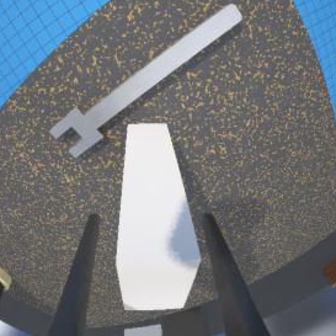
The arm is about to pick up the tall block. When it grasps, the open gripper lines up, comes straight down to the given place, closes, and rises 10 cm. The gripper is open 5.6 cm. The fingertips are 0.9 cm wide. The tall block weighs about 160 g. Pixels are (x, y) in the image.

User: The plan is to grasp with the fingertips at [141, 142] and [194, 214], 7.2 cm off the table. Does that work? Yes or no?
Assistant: No
